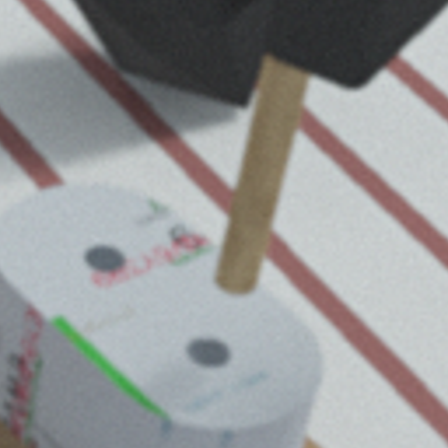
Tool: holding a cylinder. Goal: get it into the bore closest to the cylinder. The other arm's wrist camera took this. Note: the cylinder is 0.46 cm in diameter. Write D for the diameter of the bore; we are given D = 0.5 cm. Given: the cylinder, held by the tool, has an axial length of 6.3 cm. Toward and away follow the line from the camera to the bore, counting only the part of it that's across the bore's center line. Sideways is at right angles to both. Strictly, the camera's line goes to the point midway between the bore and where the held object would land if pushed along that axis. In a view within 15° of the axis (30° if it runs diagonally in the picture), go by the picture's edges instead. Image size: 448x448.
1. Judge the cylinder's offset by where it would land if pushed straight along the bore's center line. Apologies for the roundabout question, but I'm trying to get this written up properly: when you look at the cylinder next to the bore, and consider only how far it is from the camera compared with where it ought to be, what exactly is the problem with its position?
It's too far from the camera

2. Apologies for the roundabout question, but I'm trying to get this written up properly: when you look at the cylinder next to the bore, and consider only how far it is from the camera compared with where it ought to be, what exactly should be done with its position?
Move it closer to the camera

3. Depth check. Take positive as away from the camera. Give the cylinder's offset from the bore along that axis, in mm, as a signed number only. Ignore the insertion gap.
+0.9

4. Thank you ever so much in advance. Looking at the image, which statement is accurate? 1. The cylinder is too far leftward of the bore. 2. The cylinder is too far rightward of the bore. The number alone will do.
2

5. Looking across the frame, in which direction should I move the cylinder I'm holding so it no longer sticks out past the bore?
To the left.

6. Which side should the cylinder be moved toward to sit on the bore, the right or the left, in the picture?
left
